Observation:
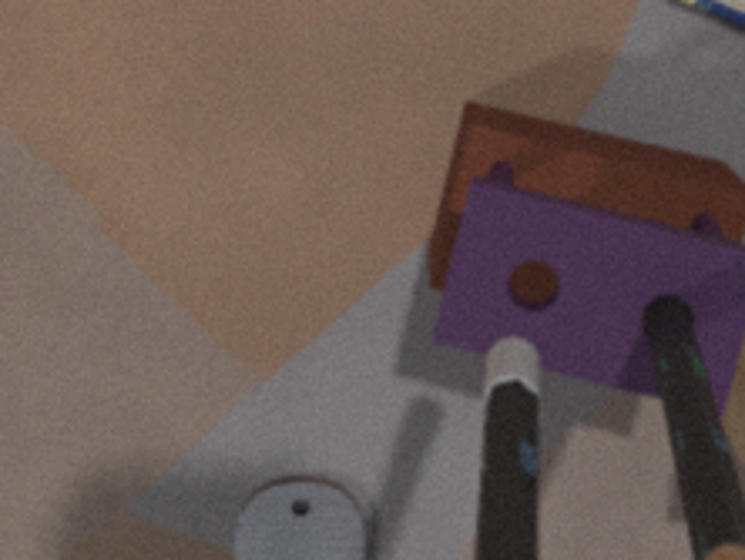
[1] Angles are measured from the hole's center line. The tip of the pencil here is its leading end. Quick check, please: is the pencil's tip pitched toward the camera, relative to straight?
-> Yes
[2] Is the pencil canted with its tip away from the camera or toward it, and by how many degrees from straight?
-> Tip toward the camera, 6°
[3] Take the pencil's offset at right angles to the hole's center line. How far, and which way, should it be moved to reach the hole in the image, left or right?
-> 3 mm right
